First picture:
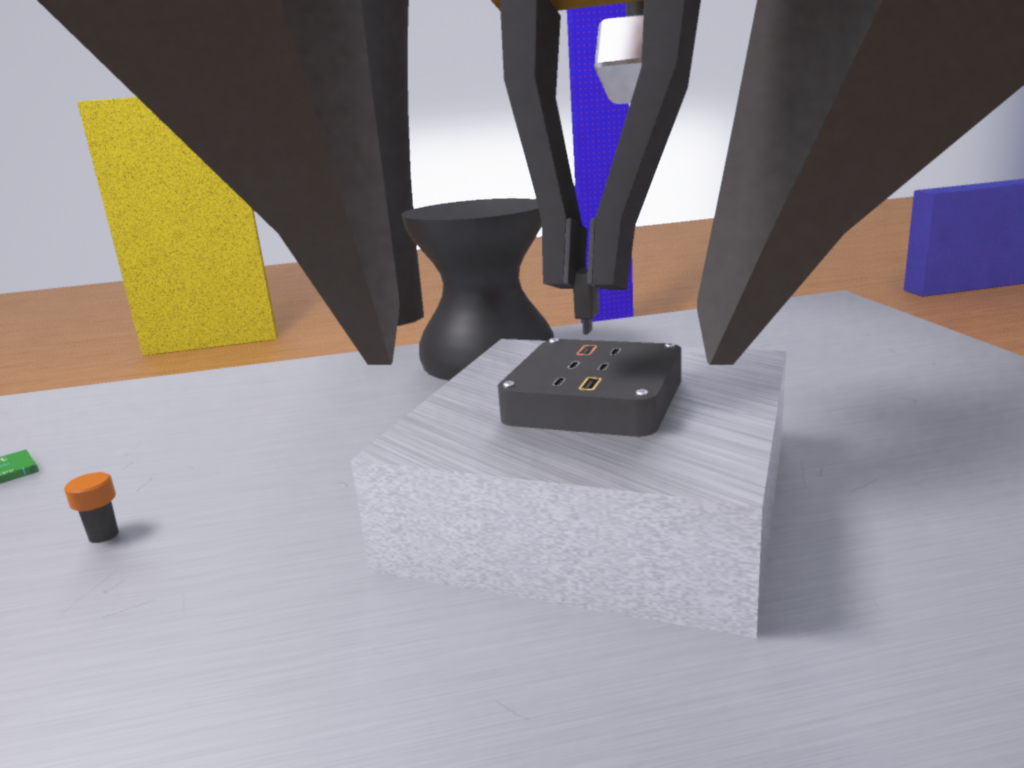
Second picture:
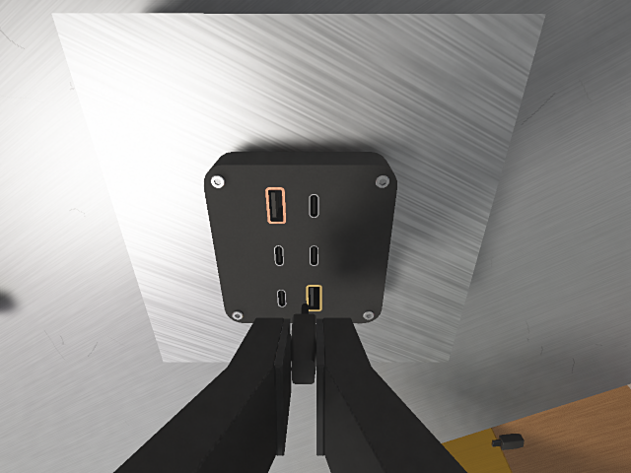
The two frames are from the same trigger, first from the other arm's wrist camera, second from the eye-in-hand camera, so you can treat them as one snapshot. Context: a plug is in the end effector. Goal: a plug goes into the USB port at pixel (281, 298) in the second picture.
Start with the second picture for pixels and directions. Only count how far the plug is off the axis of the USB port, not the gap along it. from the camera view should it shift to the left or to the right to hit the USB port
to the left
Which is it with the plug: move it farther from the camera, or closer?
Move it farther from the camera, 11 mm.
